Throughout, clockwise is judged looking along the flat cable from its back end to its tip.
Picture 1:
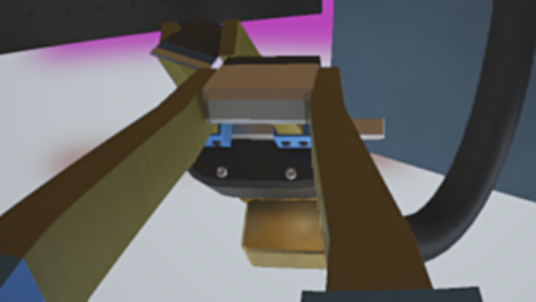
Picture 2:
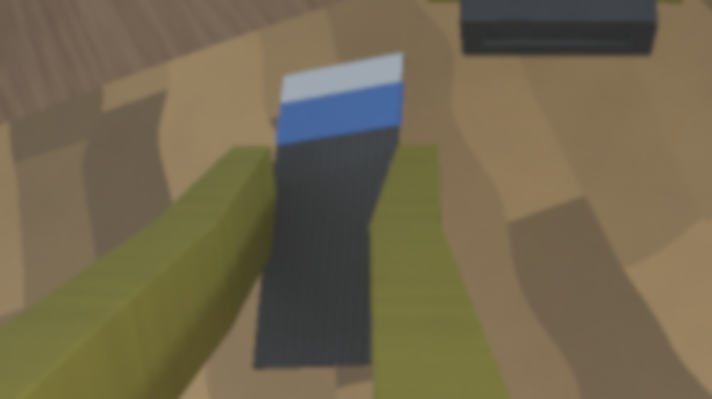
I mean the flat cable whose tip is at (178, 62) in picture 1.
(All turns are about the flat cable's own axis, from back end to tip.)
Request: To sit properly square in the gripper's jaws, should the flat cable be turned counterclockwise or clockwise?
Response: Clockwise
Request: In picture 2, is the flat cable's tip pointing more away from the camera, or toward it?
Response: Away
